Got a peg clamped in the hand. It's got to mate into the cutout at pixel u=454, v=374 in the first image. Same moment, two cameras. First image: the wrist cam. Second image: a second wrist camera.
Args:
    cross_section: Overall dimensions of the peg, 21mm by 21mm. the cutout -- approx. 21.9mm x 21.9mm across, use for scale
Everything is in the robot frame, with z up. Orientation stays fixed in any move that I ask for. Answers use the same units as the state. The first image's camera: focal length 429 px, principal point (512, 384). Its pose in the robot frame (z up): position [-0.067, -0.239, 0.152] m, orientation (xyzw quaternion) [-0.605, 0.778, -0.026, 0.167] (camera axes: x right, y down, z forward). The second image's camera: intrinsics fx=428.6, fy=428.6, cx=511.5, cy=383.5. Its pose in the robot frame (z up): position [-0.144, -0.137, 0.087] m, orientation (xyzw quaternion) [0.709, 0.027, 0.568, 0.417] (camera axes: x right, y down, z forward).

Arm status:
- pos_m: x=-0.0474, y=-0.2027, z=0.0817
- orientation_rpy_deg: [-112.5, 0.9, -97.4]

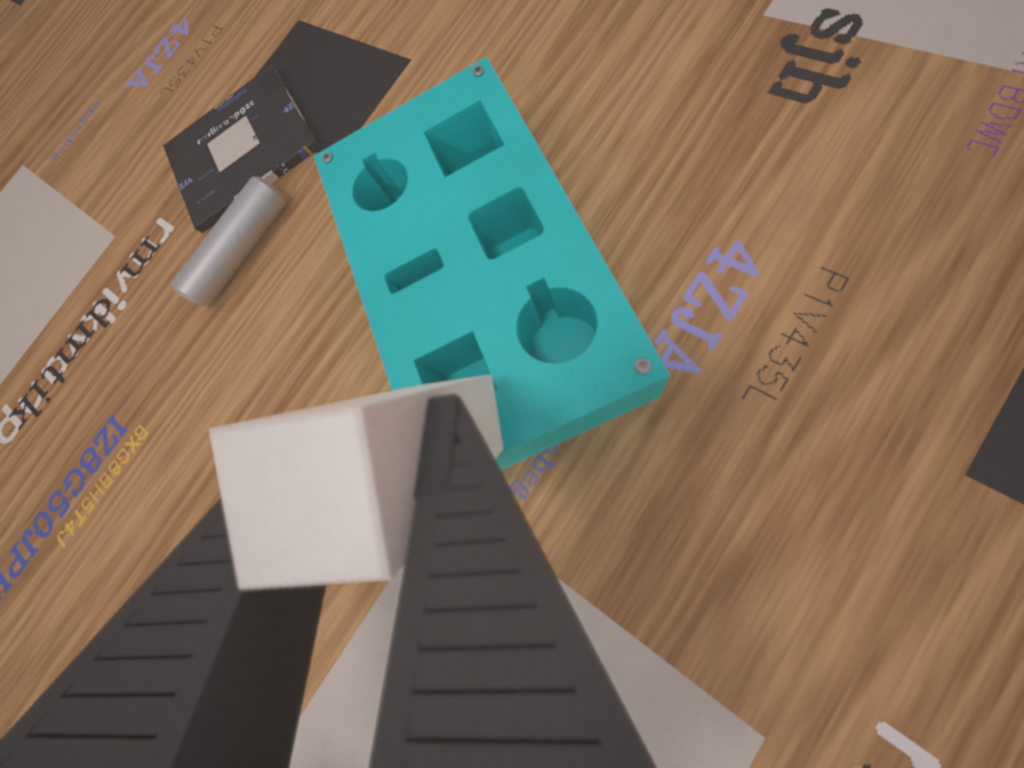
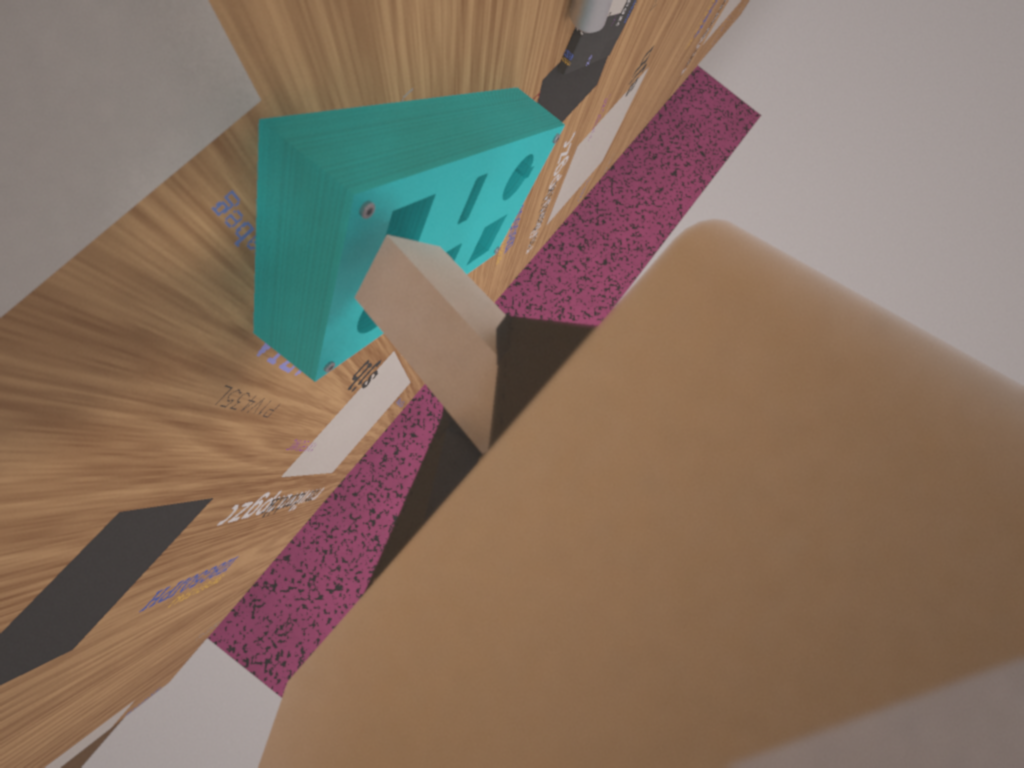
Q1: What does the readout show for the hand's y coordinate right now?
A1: -0.2027
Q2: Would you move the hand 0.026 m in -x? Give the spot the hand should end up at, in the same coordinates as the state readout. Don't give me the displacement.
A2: x=-0.0734, y=-0.2027, z=0.0817
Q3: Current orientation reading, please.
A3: [-112.5, 0.9, -97.4]
